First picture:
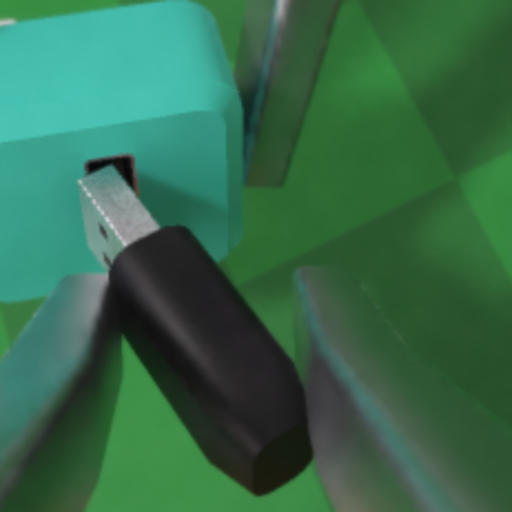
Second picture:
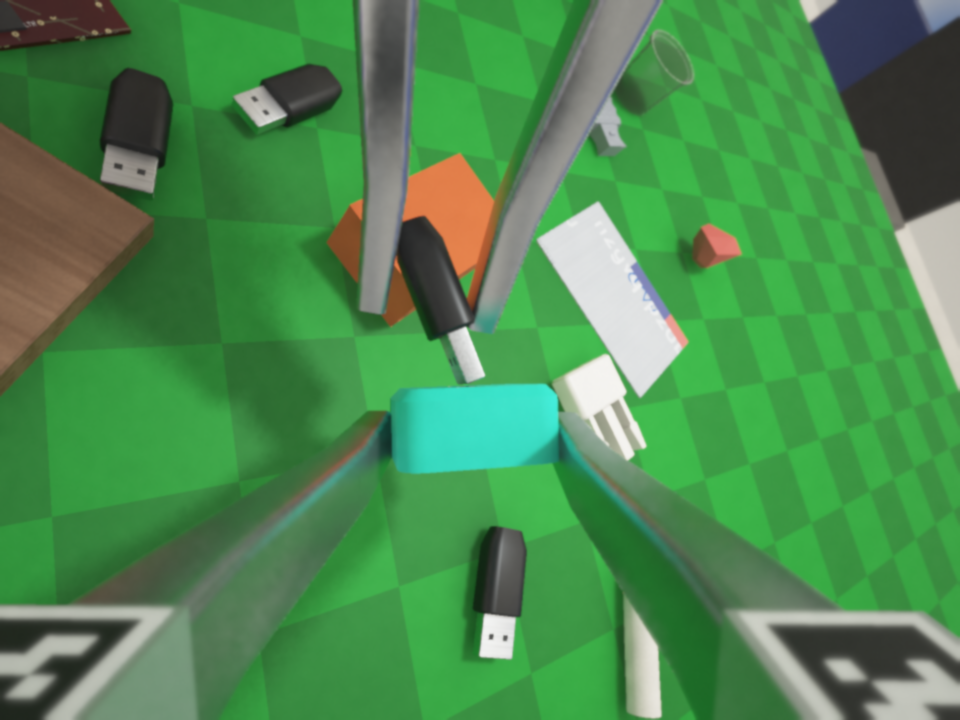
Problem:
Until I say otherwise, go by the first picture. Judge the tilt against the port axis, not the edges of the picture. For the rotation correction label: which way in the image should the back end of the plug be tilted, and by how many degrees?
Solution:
Left, 20°
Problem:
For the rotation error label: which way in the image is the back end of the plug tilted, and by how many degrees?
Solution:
Right, 20°
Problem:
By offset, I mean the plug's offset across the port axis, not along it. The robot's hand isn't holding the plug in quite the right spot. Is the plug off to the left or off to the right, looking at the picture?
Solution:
It's off to the left.
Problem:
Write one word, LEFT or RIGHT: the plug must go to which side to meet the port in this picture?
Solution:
RIGHT
